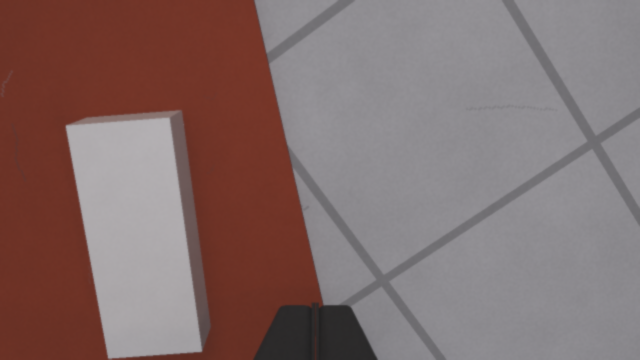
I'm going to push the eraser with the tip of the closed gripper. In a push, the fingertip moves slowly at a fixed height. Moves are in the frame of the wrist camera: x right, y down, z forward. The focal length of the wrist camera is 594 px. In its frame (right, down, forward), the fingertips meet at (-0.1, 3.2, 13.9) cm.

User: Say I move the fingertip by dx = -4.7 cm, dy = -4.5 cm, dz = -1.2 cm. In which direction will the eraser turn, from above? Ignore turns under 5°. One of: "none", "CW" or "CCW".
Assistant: CCW
